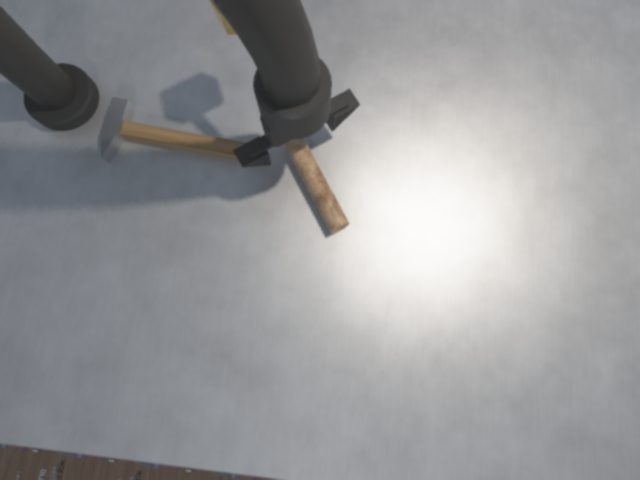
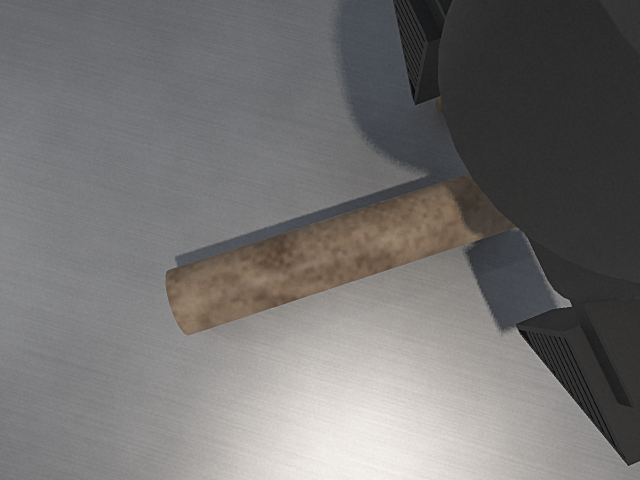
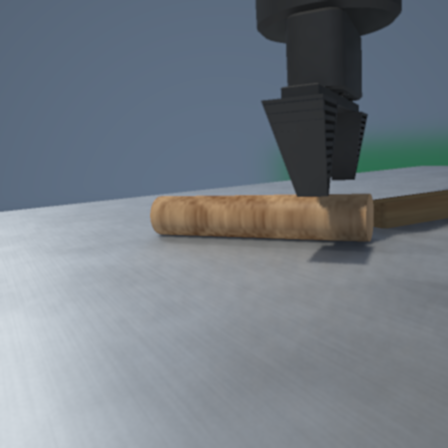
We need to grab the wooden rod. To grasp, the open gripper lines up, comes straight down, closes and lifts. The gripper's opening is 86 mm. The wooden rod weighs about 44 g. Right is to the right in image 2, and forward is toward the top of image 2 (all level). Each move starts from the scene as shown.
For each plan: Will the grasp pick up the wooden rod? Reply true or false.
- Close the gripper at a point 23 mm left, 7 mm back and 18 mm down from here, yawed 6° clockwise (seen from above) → true
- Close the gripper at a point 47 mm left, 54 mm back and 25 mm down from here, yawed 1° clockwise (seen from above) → false
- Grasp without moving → false
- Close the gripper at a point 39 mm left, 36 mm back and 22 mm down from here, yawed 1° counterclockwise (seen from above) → true
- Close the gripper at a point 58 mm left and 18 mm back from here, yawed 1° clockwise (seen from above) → false
